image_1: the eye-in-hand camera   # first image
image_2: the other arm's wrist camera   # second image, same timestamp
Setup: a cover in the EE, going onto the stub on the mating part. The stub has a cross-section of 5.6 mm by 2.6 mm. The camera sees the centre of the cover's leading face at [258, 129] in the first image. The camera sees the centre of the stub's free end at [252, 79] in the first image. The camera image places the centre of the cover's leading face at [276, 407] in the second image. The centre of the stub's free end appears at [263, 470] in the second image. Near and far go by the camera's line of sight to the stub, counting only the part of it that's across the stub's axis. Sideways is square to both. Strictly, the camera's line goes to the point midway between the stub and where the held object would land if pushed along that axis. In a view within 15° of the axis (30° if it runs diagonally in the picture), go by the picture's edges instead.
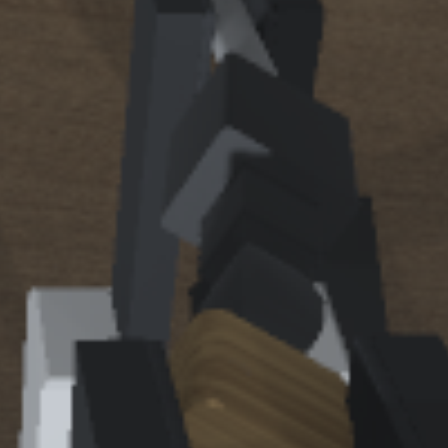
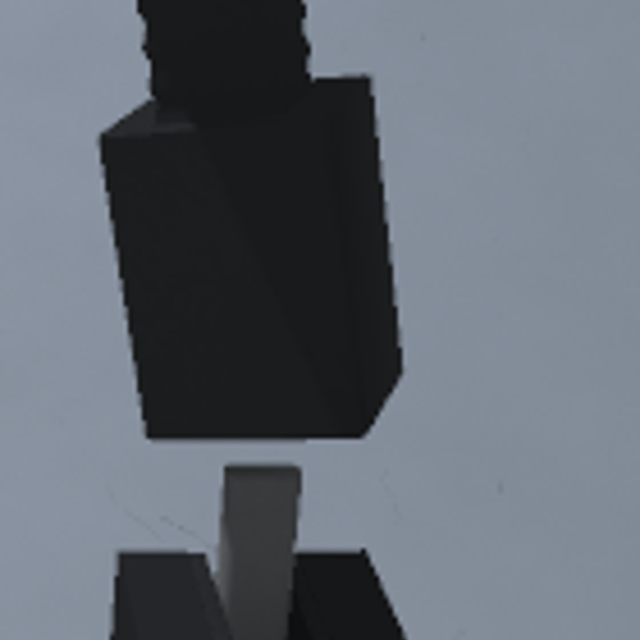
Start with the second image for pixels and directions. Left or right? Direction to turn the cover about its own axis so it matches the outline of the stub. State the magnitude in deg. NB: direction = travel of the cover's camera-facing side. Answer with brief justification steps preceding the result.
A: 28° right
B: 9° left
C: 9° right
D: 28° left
Across its leading end, its midline runs from [170, 409] to [387, 405]
Matched to the stub, that would run from [166, 428] to [386, 386]
So it's rolled about 28° left
Answer: A
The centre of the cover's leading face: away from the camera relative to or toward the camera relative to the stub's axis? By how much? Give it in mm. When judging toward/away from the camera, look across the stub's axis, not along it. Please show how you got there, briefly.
The second image: leading end at [276, 407], stub at [263, 470]
The first image: leading end at [258, 129], stub at [252, 79]
Let g be the gap along the axis, d the offset away from the second image's camera, and s the offset to the right in the second image
s ≈ 0.5 mm
In the second image it looks 4.4 mm out along the axis: 0.92 g + 0.4 d = 4.4
In the first image it looks 5.2 mm out along the axis: 0.46 g - 0.67 d + 0.59 s = 5.2
Solving: g = 6.1 mm, d = -3.1 mm
Answer: toward, 3.1 mm
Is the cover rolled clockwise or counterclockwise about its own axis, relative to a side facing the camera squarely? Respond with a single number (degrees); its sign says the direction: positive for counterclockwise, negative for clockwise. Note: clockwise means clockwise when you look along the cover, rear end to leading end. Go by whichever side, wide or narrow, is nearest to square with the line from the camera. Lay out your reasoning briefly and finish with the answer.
Across its leading end, its midline runs from [170, 409] to [387, 405]
Square to the camera, that would run from [165, 421] to [389, 392]
So it's rolled about 18° clockwise
Answer: -18
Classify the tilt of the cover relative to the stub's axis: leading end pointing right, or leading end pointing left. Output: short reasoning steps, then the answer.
Leading end at [276, 407]
20 mm back along its center line: [238, 125]
If it were straight, that would be at [302, 123]
The difference has a component of 63.4 px left
At about 15.42 px/mm, that's 63.4 / 15.42 = 4.1 mm
Its rear end leans asin(4.1 / 20) = 12° that way, so its leading end points right
Answer: right
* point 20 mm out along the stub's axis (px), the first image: [291, 163]
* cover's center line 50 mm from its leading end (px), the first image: [259, 361]
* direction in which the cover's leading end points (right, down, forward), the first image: [0.14, -0.43, 0.89]
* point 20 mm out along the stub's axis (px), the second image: [287, 202]
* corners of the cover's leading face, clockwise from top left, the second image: [197, 377], [406, 372], [366, 441], [142, 443]
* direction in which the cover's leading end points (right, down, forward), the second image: [0.18, 0.93, 0.32]
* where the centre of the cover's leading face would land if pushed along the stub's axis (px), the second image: [268, 488]
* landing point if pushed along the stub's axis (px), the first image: [248, 105]
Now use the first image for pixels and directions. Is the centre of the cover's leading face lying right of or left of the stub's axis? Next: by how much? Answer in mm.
left, 1.6 mm
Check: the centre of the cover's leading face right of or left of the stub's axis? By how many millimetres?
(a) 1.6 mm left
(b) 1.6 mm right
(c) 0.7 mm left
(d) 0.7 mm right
a
